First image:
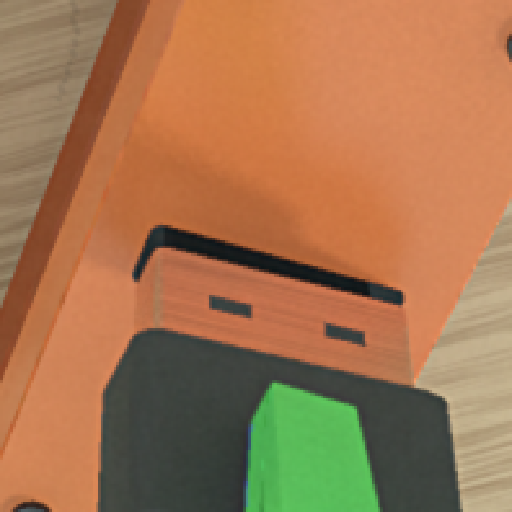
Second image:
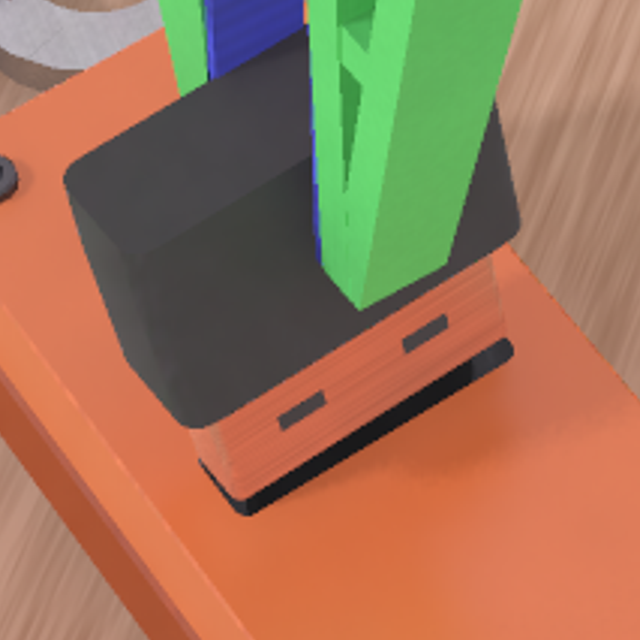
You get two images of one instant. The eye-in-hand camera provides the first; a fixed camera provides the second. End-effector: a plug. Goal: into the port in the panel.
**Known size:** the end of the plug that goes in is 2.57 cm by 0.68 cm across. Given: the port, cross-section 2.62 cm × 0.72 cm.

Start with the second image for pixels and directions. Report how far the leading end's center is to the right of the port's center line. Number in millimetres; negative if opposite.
-0.2
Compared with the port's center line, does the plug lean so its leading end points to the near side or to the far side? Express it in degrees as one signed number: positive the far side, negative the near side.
-9
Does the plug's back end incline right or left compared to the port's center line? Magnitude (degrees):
left, 8°
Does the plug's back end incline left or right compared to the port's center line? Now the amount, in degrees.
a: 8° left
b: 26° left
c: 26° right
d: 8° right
a
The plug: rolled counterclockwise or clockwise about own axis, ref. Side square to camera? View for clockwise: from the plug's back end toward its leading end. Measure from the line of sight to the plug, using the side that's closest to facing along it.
counterclockwise
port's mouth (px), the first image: [270, 287]
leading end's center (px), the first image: [272, 298]
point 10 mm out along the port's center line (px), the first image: [277, 350]
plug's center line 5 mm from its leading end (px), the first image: [274, 338]
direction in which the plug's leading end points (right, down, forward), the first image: [-0.06, -0.67, 0.74]
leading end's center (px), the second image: [354, 393]
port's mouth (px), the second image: [357, 404]
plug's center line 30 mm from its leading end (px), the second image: [275, 122]
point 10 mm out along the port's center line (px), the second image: [352, 335]
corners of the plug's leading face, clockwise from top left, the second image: [194, 453], [465, 284], [513, 333], [238, 505]
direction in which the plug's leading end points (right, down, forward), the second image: [0.17, 0.57, 0.81]
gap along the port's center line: 1.6 mm
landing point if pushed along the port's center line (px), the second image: [354, 404]
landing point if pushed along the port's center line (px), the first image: [271, 288]
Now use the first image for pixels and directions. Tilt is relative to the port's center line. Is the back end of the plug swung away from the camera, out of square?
Yes
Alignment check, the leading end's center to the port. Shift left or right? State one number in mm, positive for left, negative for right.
0.1
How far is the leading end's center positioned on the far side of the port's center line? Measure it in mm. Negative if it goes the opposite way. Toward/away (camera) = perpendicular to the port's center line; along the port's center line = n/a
0.2
